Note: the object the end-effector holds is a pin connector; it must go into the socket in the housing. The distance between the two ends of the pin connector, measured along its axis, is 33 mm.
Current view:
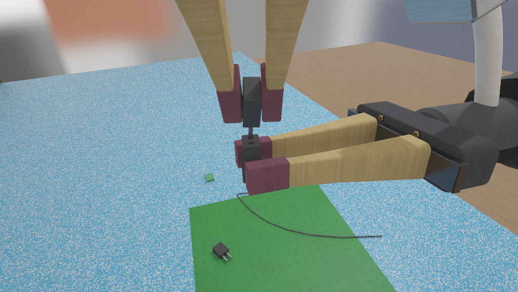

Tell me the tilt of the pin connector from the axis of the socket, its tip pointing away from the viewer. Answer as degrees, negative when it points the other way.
29
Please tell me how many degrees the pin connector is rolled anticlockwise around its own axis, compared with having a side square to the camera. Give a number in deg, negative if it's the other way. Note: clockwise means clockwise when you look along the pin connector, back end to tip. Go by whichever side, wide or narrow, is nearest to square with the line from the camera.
4
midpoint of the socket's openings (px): x=250, y=140
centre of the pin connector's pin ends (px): x=250, y=130
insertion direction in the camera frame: [0.05, 0.91, 0.42]
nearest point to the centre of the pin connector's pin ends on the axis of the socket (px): x=250, y=128
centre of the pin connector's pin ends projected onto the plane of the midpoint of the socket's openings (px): x=250, y=142
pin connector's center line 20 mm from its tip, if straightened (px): x=248, y=96
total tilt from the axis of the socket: 29 degrees
